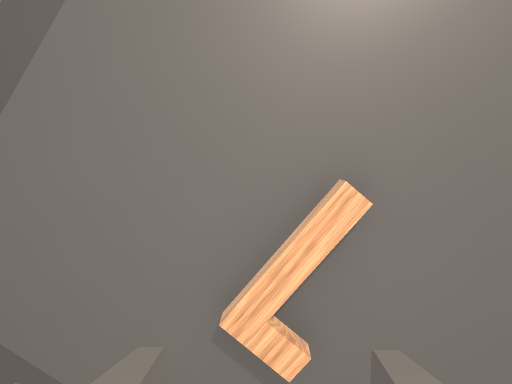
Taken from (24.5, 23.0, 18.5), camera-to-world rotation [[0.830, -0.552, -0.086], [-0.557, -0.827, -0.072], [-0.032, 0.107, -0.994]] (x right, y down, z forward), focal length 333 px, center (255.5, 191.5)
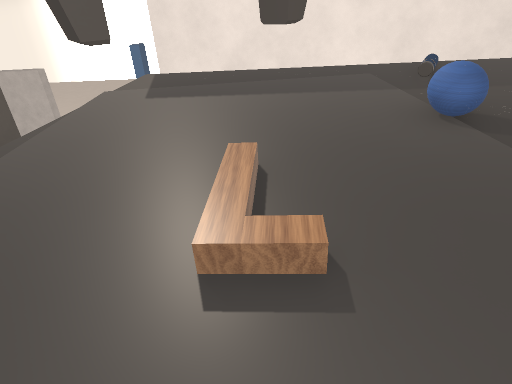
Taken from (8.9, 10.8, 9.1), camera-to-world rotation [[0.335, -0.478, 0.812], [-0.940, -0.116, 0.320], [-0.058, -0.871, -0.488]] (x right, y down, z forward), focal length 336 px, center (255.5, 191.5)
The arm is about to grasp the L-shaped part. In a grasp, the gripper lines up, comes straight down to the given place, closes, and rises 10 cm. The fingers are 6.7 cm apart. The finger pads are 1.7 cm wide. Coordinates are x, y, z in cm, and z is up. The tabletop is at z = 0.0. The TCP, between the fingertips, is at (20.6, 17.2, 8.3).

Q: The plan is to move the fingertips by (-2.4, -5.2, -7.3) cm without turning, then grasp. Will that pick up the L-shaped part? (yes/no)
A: no

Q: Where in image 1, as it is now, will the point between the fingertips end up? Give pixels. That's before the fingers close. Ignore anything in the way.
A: (282, 381)

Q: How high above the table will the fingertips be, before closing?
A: 1.0 cm

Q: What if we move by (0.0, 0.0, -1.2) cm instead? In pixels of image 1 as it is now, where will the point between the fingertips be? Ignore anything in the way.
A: (267, 349)

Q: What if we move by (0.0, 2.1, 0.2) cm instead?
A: (230, 321)

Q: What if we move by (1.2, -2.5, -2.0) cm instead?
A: (328, 375)
